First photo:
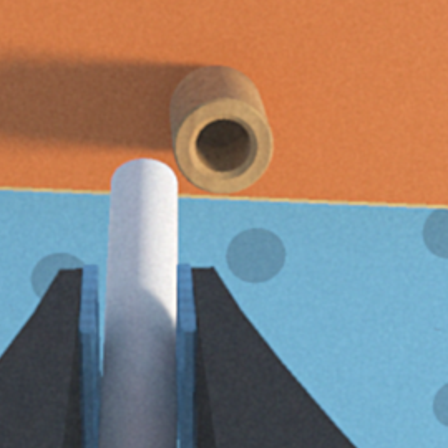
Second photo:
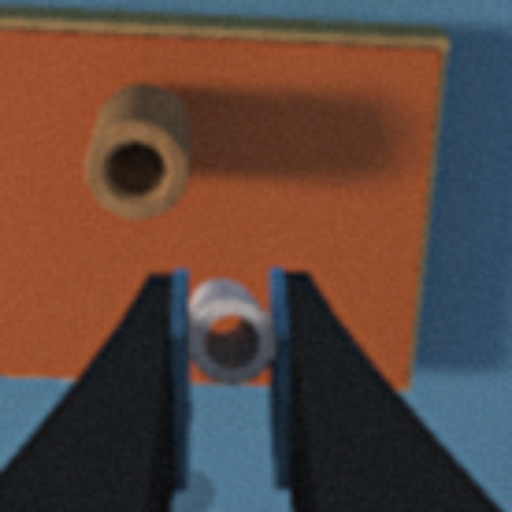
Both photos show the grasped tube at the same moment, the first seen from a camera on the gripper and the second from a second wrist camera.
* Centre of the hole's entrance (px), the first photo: [223, 147]
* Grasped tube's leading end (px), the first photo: [143, 184]
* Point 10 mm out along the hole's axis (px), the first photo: [227, 168]
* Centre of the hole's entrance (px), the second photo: [137, 171]
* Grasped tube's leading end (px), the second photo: [221, 311]
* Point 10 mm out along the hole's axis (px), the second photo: [133, 194]
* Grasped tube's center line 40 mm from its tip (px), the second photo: [230, 336]
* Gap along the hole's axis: 35.9 mm
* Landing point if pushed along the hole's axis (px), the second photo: [221, 211]
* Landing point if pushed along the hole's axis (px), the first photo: [141, 106]
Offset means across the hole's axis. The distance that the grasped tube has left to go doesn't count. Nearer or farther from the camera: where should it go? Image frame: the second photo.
nearer
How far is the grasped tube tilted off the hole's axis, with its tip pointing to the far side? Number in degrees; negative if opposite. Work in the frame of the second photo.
21.5
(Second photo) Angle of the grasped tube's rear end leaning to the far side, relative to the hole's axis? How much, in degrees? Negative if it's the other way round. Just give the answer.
-21.5
